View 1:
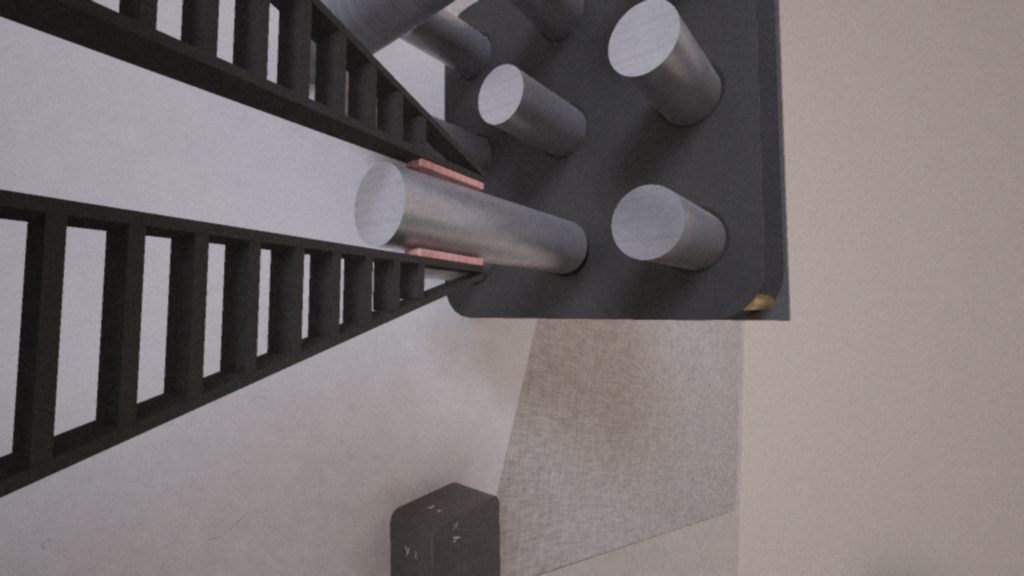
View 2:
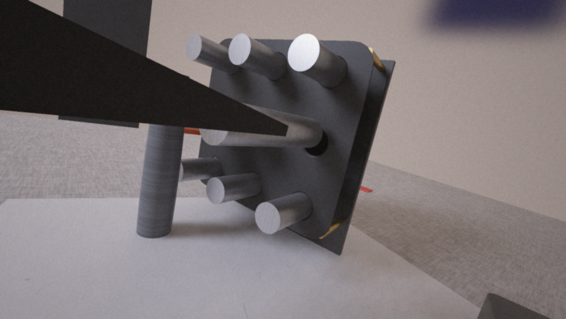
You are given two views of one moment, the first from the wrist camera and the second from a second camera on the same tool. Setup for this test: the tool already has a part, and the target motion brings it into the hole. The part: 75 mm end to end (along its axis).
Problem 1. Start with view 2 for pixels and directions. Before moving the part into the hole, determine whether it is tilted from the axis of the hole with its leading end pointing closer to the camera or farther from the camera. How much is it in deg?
closer, 1 degree
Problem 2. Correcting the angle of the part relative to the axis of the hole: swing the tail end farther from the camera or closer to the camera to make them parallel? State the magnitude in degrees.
closer, 1 degree
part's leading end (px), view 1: (563, 247)
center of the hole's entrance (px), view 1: (565, 252)
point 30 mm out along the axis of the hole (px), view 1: (516, 243)
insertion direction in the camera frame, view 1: [0.62, 0.03, 0.78]
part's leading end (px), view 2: (309, 133)
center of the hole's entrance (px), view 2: (315, 142)
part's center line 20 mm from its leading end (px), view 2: (292, 131)
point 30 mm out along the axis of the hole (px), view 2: (291, 140)
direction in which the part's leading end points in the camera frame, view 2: [0.58, -0.03, 0.82]
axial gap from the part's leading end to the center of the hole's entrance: 10.2 mm
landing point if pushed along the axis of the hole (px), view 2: (316, 134)
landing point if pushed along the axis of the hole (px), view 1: (578, 250)
